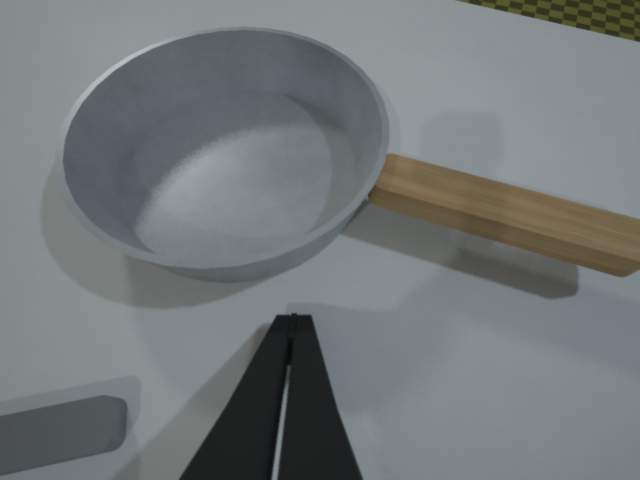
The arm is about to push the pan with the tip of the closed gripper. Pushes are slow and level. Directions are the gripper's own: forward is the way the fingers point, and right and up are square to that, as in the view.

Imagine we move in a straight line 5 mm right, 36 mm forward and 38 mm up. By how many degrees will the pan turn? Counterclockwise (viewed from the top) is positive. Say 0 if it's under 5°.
9
